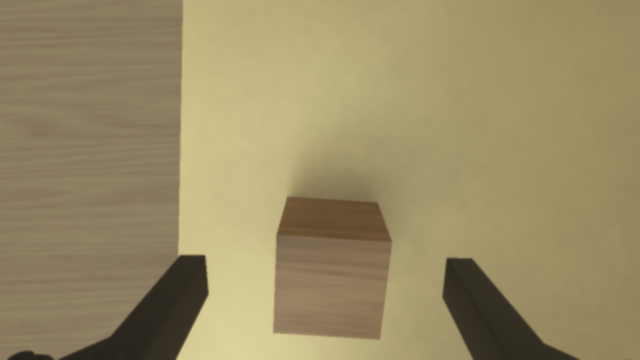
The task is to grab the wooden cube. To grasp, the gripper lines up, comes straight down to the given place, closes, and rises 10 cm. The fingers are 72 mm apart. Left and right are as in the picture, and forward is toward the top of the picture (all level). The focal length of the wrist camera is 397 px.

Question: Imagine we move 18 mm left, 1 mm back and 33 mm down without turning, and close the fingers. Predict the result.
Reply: A finger hits the wooden cube on the way in.

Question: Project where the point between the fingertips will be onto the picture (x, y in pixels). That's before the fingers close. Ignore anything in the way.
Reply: (278, 233)

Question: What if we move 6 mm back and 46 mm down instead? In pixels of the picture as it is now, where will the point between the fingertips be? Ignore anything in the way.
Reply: (325, 231)

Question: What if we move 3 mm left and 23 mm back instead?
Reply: (316, 340)

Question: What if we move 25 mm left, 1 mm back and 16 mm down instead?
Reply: (253, 254)

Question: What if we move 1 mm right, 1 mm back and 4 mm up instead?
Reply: (328, 286)

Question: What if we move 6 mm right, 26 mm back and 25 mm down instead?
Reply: (341, 303)

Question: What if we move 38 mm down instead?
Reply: (325, 227)

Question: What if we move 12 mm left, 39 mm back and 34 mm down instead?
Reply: (294, 317)

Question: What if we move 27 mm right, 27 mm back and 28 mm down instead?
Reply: (394, 300)
